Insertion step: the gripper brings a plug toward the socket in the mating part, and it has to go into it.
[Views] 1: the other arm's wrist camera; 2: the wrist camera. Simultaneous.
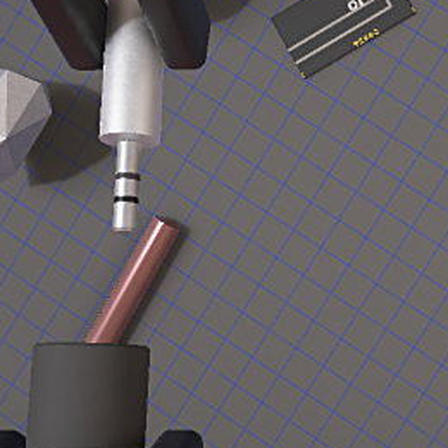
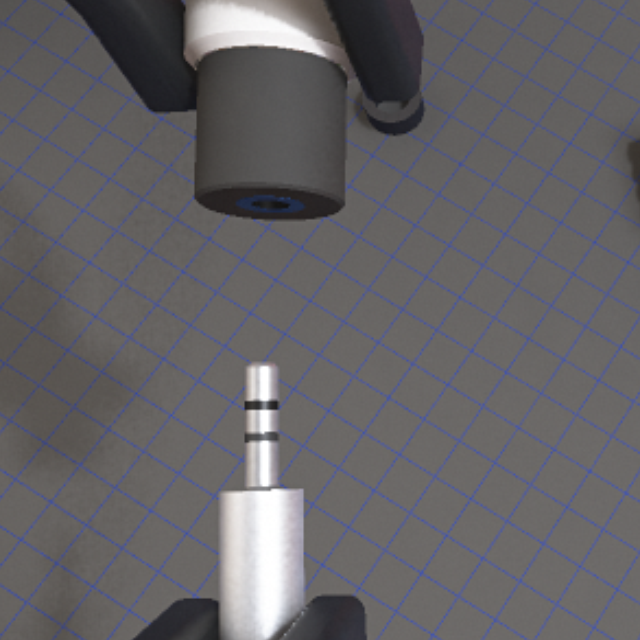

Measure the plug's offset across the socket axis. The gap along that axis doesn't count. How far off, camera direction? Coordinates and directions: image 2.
5.0 mm too far from the camera.
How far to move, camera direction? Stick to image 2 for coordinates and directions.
5.0 mm toward the camera.
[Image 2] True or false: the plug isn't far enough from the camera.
False
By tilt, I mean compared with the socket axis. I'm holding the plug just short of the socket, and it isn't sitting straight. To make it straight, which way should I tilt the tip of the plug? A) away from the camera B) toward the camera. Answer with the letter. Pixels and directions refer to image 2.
A
